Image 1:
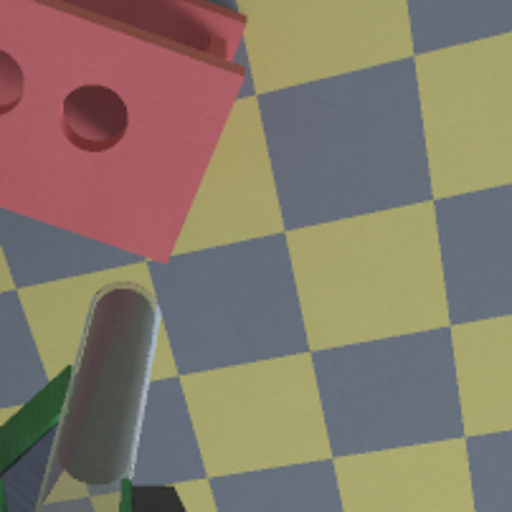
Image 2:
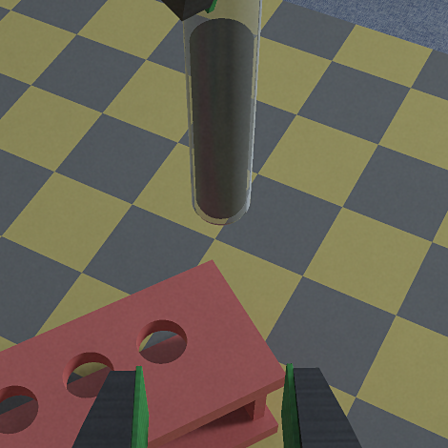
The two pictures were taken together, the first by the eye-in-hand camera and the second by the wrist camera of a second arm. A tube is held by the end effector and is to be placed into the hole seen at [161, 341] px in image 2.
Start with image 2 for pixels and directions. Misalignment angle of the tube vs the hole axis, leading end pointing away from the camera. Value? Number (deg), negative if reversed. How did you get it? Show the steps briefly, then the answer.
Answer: If it were straight, the tube would be seen about 40° from end-on
It's seen about 38° from end-on
Its rear end leans 40 - 38 = 2° towards the camera, so its leading end points away from the camera
Final answer: 2
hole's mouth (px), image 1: x=93, y=118
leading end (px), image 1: x=125, y=309
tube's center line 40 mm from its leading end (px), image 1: x=82, y=502
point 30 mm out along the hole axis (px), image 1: x=70, y=200
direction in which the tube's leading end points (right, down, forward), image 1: [0.17, -0.62, 0.76]
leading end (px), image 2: x=220, y=203
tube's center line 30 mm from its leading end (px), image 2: x=221, y=53
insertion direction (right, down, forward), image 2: [0.02, 0.47, 0.88]
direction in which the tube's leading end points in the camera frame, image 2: [0.02, 0.44, 0.90]
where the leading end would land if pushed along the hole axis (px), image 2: x=220, y=339
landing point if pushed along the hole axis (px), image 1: x=149, y=173
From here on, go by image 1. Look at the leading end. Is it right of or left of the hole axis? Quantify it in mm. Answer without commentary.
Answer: right, 10.6 mm
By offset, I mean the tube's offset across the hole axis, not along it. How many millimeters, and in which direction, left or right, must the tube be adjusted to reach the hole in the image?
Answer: 10.6 mm, left
